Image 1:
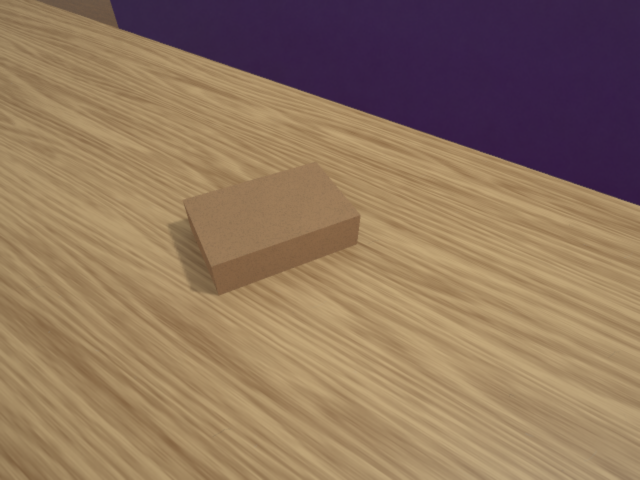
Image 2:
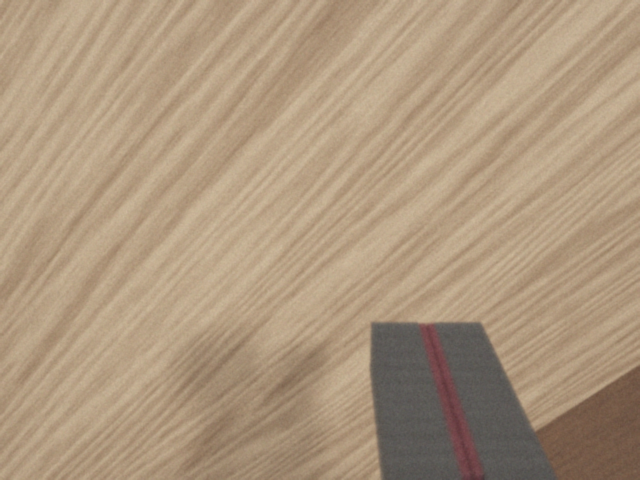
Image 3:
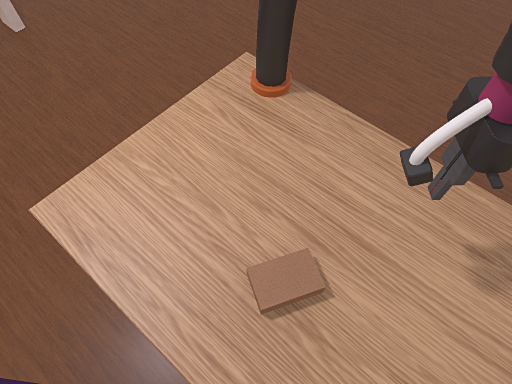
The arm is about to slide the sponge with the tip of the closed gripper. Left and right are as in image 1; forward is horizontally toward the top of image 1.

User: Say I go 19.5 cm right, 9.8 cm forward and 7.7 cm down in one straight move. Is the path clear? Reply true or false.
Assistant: true
